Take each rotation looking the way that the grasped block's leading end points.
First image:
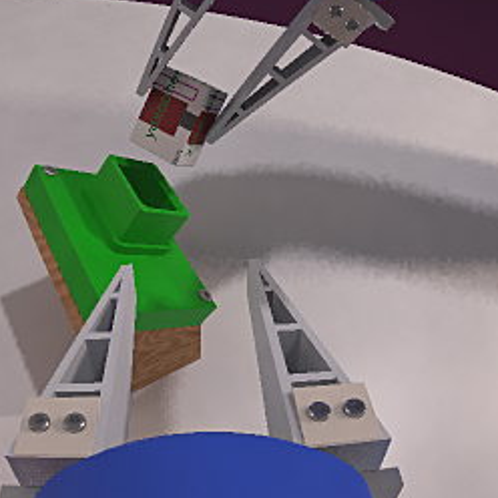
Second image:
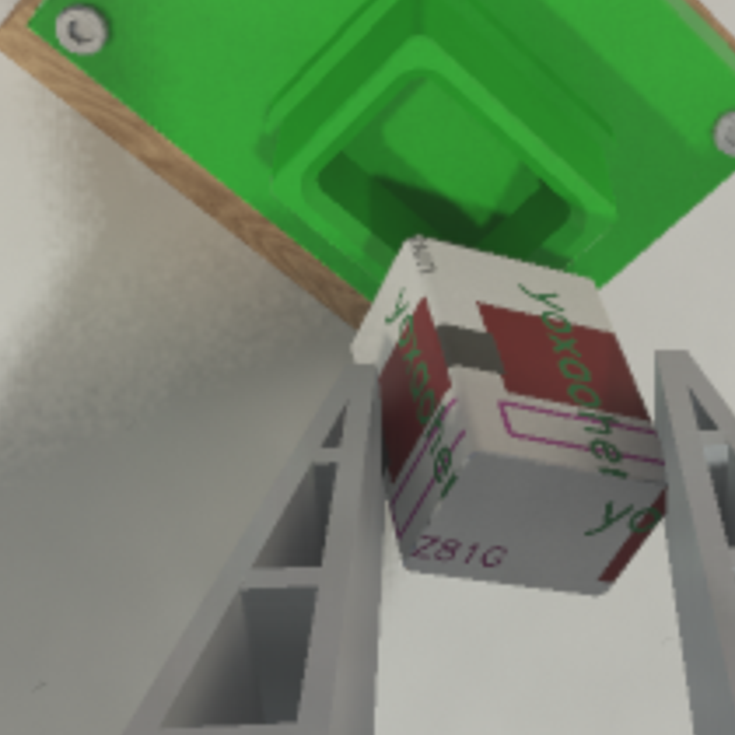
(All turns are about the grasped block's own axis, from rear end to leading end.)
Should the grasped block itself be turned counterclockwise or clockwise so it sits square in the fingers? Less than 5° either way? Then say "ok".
counterclockwise
